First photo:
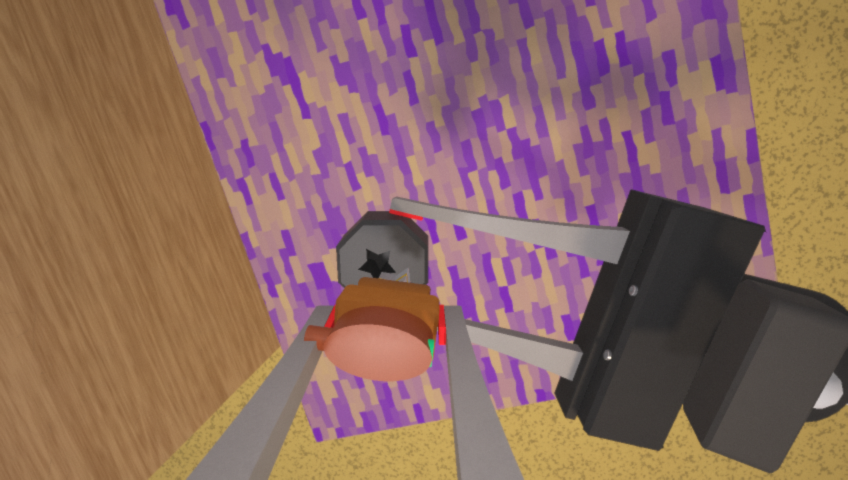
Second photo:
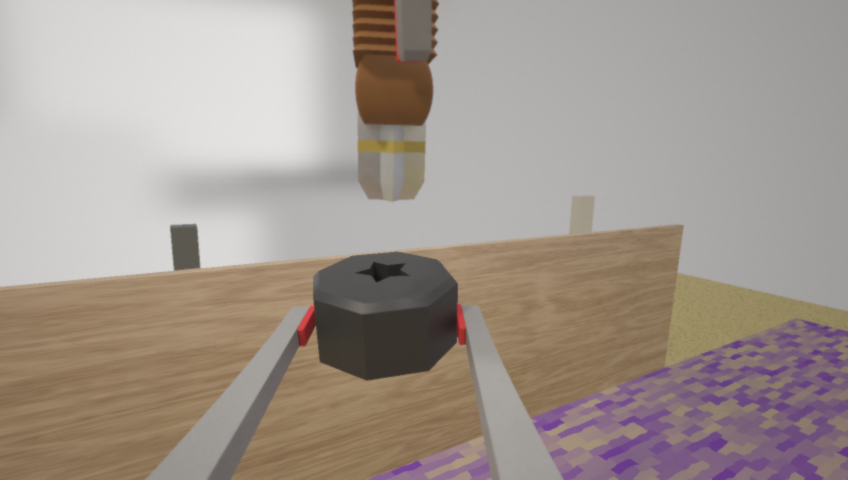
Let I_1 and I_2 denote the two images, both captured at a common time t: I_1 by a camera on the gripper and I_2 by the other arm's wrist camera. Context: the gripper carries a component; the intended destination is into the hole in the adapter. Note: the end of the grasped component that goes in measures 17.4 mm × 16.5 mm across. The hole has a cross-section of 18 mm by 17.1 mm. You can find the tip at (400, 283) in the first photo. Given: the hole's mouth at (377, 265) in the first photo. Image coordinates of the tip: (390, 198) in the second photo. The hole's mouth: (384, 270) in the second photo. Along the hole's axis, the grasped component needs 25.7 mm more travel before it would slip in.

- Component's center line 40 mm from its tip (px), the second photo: (392, 37)
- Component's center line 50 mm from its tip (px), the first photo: (382, 338)

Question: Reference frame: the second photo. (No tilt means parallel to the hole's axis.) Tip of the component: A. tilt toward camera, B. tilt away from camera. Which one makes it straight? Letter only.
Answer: B

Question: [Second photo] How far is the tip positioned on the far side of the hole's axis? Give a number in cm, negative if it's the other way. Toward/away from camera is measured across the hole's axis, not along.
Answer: -1.17

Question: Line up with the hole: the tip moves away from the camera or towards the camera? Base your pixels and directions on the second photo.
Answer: Away

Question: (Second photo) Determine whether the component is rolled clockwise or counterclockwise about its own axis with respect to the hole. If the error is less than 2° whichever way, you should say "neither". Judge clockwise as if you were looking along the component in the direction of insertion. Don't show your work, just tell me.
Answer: Counterclockwise
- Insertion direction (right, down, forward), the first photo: [0.01, -0.28, 0.96]
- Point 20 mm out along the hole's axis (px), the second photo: (381, 209)
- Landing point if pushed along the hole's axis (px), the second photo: (394, 285)
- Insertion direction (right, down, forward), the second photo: [0.01, 0.95, 0.31]
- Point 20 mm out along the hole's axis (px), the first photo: (372, 280)

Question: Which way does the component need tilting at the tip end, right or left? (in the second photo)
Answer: Right
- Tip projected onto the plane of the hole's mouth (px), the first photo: (403, 262)

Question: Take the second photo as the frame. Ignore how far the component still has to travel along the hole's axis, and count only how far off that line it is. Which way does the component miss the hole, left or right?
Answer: right
